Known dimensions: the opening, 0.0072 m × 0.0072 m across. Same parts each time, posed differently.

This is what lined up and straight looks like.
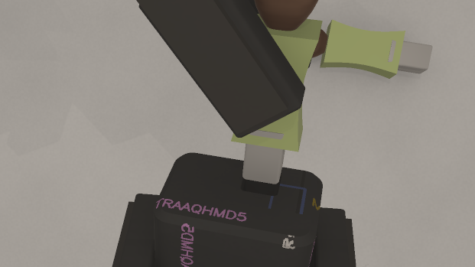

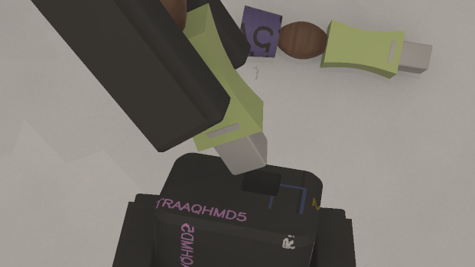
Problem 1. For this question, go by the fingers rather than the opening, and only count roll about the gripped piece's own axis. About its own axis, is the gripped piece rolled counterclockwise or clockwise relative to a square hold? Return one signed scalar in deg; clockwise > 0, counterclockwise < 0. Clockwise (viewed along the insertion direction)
-3

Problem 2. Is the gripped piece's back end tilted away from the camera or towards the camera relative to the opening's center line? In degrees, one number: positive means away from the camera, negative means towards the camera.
-12

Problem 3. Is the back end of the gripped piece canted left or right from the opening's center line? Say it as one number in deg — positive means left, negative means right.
28

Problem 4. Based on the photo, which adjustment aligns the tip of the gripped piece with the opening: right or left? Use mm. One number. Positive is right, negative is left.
2.6

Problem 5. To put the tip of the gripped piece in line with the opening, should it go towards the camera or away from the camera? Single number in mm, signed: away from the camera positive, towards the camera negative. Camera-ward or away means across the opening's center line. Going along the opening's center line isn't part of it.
2.9

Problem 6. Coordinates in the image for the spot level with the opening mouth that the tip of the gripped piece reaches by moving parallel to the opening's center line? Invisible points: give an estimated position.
(246, 189)

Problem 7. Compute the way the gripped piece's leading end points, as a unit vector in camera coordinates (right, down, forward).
[0.49, 0.57, 0.66]

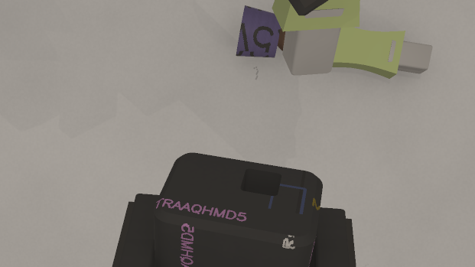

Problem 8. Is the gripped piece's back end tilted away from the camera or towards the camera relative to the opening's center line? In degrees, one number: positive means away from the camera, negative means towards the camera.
-5

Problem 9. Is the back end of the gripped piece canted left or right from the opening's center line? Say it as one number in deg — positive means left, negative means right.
-1

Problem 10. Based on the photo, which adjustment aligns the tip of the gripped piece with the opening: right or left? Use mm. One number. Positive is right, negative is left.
-4.8

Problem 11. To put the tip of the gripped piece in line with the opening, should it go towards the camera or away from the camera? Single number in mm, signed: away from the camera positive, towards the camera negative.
-2.7

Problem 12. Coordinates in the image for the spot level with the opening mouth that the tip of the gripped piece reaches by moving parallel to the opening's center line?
(287, 176)

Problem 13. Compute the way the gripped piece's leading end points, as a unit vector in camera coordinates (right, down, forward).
[0.00, 0.67, 0.74]

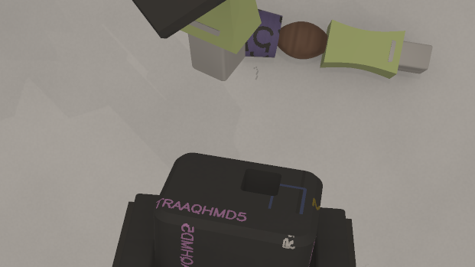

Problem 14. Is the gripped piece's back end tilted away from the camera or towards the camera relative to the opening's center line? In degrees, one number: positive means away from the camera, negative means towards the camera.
-20

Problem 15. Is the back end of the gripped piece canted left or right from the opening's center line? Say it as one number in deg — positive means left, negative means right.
4

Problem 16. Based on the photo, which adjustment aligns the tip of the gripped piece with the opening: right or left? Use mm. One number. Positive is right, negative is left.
9.7

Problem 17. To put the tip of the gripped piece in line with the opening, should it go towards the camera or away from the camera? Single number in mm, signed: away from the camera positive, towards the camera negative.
-1.6

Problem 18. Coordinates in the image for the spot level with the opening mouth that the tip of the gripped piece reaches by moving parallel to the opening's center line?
(212, 172)

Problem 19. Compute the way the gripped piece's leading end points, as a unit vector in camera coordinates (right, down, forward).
[0.11, 0.46, 0.88]

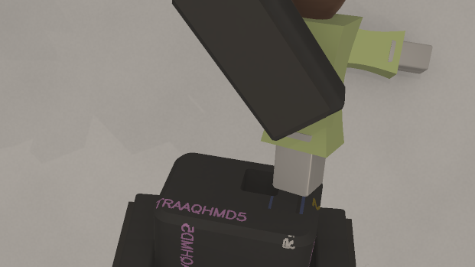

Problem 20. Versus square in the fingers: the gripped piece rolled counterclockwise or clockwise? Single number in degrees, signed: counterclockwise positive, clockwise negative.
-22

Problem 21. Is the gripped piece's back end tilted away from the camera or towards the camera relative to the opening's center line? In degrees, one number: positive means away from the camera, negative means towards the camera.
11

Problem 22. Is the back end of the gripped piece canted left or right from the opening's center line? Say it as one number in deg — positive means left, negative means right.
4

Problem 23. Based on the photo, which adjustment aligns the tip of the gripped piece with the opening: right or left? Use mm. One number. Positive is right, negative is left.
-6.7

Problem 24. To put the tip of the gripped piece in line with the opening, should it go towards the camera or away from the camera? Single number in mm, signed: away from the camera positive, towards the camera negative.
6.3

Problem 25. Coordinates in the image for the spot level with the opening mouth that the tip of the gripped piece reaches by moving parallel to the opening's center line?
(293, 208)

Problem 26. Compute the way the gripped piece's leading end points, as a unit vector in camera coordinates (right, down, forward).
[0.01, 0.85, 0.52]

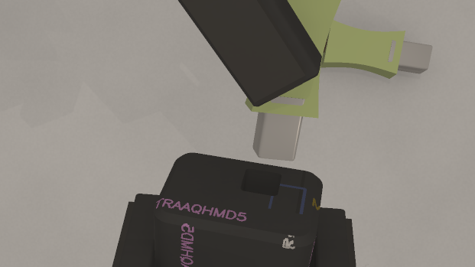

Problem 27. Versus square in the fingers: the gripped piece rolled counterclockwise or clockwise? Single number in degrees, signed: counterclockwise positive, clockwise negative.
17

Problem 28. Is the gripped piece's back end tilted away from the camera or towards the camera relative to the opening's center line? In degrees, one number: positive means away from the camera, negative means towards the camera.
21

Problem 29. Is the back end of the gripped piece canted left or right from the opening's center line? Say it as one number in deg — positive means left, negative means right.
-2

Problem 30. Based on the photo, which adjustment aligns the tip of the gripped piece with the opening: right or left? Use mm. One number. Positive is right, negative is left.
-1.5

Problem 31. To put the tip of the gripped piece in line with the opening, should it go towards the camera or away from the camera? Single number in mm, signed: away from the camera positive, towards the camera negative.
0.0

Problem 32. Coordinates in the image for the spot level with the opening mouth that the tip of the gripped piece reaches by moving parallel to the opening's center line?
(268, 183)

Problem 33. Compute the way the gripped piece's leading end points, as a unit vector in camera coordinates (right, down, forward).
[-0.11, 0.92, 0.38]

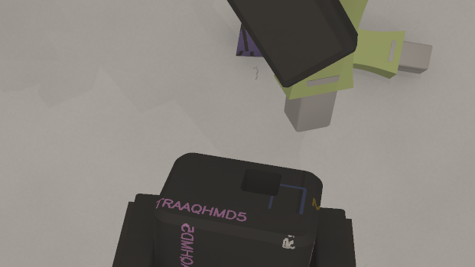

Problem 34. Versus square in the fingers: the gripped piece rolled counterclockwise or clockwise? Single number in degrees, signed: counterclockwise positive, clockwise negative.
30

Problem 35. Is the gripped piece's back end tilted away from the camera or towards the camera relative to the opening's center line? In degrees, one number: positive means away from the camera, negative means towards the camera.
-6

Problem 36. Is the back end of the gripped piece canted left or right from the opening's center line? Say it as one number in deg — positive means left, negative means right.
0

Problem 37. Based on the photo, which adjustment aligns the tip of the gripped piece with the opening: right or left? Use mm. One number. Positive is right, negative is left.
-6.6

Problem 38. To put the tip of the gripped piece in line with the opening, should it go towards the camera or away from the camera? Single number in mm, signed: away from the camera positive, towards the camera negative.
-7.3

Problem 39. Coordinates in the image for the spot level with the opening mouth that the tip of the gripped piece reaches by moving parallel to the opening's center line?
(298, 164)

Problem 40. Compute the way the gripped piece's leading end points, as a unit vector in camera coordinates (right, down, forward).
[0.02, 0.65, 0.76]
